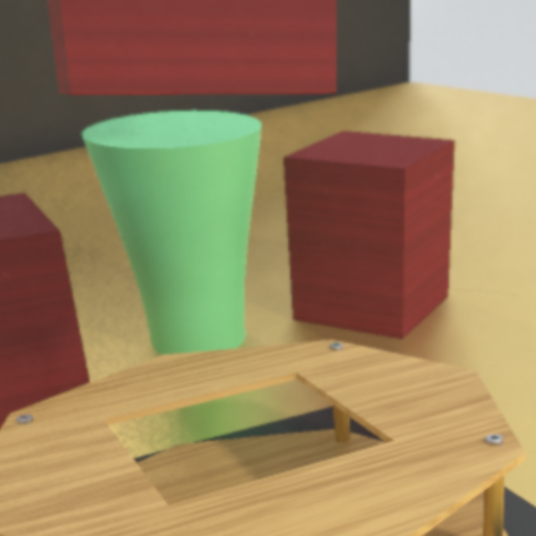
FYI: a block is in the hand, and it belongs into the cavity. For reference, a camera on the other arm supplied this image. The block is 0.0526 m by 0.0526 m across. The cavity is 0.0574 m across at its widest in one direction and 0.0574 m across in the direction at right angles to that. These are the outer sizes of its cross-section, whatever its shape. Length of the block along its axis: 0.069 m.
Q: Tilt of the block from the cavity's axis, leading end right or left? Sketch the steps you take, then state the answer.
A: Leading end at (187, 93)
10 mm back along its center line: (183, 42)
If it were straight, that would be at (180, 42)
The difference has a component of 3.4 px right
At about 4.64 px/mm, that's 3.4 / 4.64 = 0.7 mm
Its rear end leans asin(0.7 / 10) = 4° that way, so its leading end points left
Answer: Left
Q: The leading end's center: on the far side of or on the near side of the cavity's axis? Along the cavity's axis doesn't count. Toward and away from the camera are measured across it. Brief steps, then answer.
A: Leading end at (187, 93), cavity at (241, 429)
Gap along the axis ≈ 78.6 mm
Pushed straight in, it lands at (232, 418)
Its miss has a component of 12.4 px to the far side
Scale that way ≈ 1.52 px/mm
Offset = 12.4 / 1.52 = 8.2 mm
Answer: Far side
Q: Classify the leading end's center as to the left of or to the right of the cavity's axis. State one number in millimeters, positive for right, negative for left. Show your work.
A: Leading end at (187, 93), cavity at (241, 429)
Gap along the axis ≈ 78.6 mm
Pushed straight in, it lands at (232, 418)
Its miss has a component of 8.2 px left
Scale that way ≈ 3.87 px/mm
Offset = 8.2 / 3.87 = 2.1 mm
Answer: -2.1
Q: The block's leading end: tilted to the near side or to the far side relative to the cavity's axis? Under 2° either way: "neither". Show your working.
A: If it were straight, the block would be seen about 86° from end-on
It's seen about 89° from end-on
Its rear end leans 89 - 86 = 3° to the far side, so its leading end points to the near side
Answer: Near side
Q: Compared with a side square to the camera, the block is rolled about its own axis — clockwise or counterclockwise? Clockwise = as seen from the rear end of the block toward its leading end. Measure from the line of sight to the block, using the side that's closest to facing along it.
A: Counterclockwise
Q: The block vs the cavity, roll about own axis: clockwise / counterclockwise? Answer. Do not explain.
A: Clockwise
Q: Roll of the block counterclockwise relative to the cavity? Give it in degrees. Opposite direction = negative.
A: -9
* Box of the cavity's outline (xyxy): [103, 372, 394, 505]
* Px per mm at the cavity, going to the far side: 1.6
